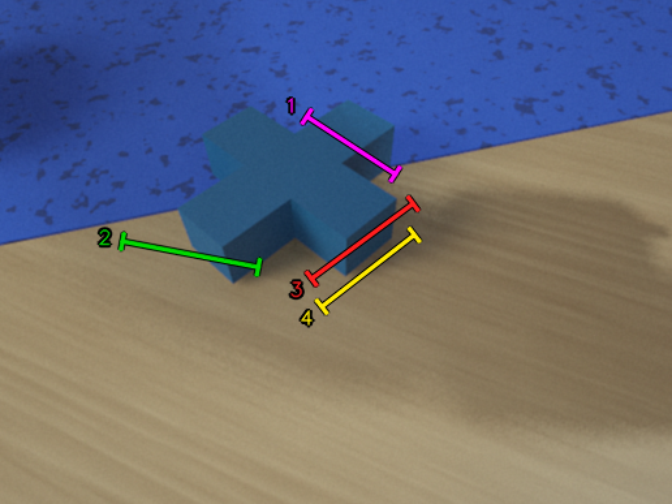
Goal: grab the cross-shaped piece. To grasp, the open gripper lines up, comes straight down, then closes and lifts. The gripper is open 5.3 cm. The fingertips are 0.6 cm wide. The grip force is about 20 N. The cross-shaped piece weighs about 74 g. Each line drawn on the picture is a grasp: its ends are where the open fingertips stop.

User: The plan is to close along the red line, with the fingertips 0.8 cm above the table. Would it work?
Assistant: Yes
